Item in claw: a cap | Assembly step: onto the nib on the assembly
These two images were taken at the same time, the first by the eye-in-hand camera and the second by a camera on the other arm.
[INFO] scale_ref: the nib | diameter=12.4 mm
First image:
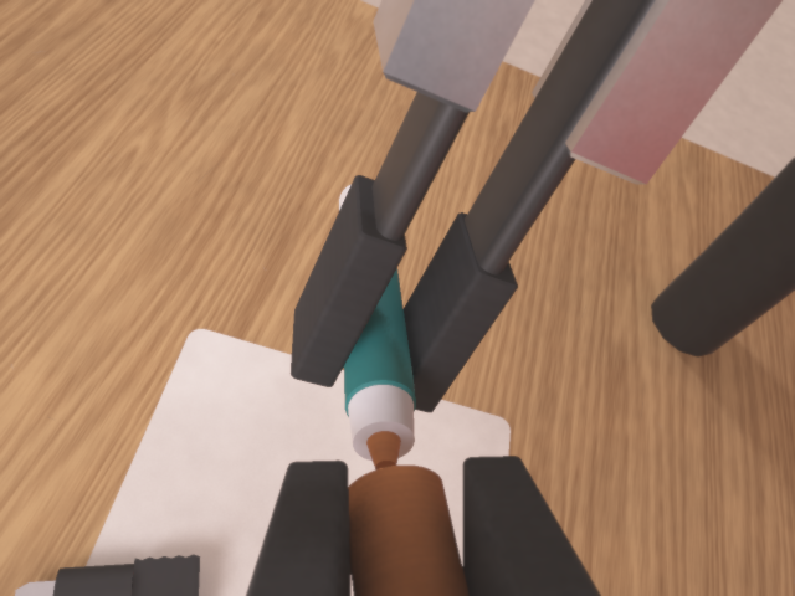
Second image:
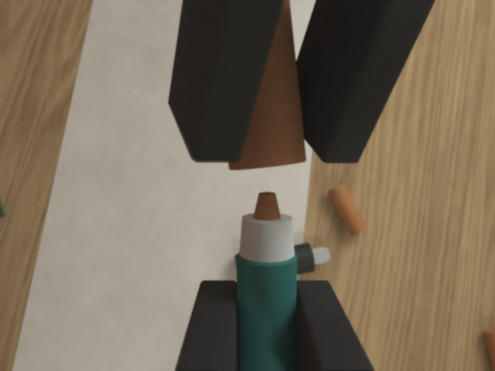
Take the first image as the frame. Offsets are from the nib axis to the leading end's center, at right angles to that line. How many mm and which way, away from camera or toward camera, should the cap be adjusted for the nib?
1.6 mm away from the camera.
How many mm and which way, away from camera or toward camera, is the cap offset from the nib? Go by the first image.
1.6 mm toward the camera.
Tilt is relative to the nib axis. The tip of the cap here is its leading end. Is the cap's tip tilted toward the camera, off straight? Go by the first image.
Yes.
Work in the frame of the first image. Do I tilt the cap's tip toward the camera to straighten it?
No.
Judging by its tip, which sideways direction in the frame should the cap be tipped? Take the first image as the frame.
Right
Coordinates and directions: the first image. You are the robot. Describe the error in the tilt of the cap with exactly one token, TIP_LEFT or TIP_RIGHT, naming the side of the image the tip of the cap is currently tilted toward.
TIP_LEFT
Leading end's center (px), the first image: (393, 491)
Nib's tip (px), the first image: (385, 467)
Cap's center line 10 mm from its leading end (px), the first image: (403, 550)
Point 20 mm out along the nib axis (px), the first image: (394, 576)
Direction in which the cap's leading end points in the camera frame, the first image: [-0.16, -0.69, 0.71]
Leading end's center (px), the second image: (267, 165)
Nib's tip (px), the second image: (267, 193)
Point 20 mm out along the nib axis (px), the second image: (267, 100)
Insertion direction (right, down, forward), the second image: [0.00, 0.99, 0.15]
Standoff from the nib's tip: 6.2 mm
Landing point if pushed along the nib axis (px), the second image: (267, 194)
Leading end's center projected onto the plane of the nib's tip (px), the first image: (390, 461)
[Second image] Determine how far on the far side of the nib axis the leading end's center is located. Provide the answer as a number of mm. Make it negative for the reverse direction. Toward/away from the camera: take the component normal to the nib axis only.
-1.8
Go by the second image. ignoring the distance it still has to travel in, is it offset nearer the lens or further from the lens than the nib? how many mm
nearer the lens, 1.8 mm
